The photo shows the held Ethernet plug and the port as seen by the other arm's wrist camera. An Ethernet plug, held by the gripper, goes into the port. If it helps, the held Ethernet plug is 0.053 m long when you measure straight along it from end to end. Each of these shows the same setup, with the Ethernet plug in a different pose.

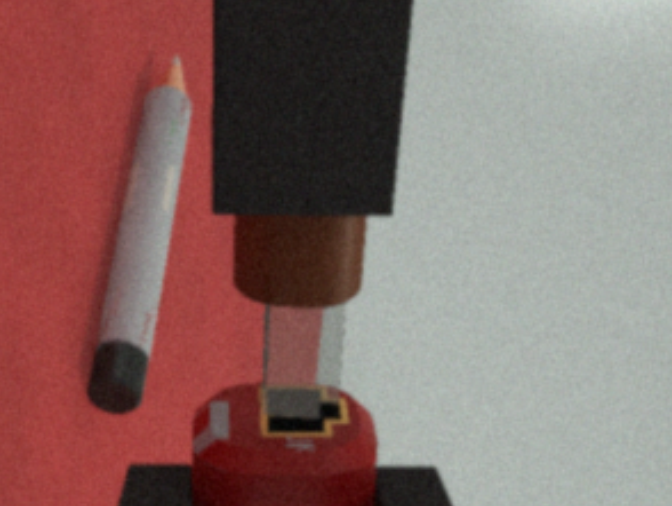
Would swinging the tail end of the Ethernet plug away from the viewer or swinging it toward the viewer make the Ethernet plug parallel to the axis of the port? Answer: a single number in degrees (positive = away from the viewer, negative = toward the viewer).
6
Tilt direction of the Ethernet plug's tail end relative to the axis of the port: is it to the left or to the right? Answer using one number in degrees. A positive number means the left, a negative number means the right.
-1

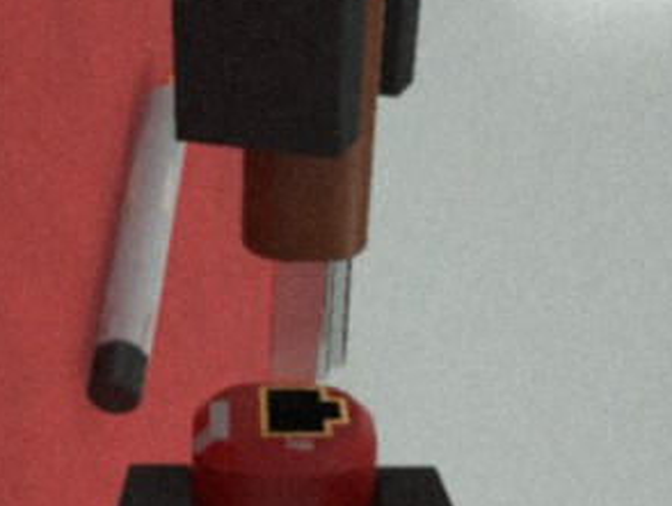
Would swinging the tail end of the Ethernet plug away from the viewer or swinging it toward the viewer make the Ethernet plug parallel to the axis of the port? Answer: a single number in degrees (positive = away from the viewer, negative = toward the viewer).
0
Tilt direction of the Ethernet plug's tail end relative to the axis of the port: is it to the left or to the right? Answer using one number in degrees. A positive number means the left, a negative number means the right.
0
